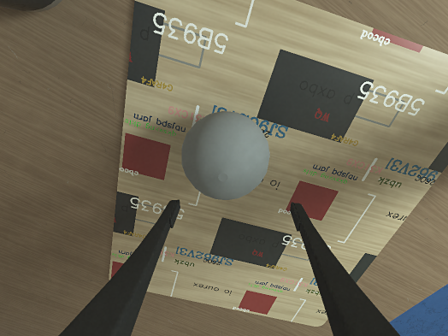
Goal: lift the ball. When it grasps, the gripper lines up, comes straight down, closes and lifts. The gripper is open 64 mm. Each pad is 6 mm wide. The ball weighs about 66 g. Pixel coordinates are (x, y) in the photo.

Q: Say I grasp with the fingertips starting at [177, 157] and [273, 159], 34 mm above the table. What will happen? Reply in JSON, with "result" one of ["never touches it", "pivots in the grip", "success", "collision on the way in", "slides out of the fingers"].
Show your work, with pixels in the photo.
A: Way in: clear.
The fingers overlap it by 25 mm from their tips.
Width at the pads: 58 mm
Once gripped, the pads press on it about 10° from head-on.
Weight: about 66 g
Center of mass: [225, 155], 0 mm horizontally from the middle of where it's gripped
The pads can hold that.
Answer: {"result": "success"}
